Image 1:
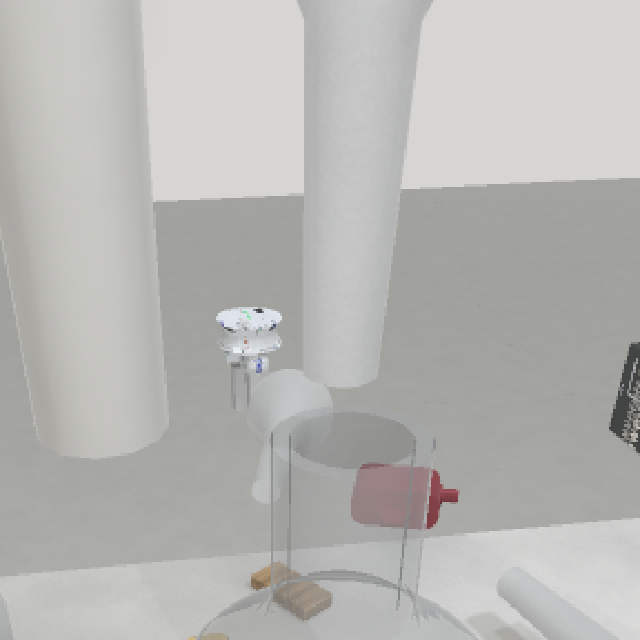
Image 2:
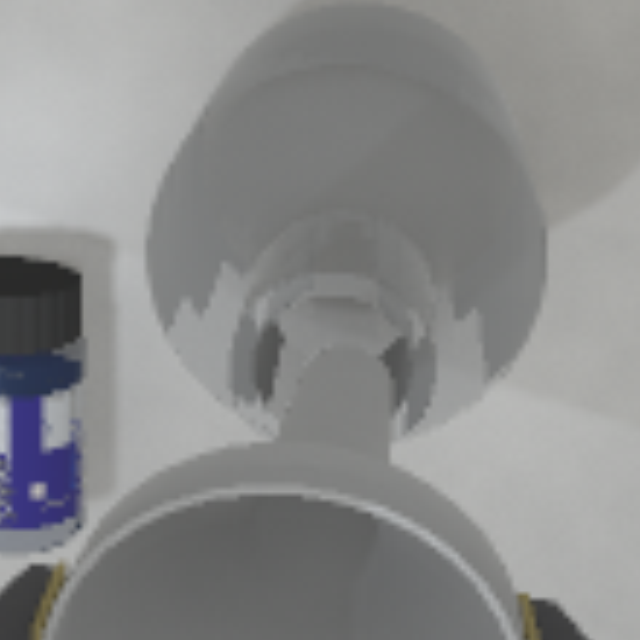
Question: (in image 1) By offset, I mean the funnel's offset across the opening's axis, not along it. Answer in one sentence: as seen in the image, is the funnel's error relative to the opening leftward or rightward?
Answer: Its error is leftward.
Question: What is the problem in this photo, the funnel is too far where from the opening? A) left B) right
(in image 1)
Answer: A
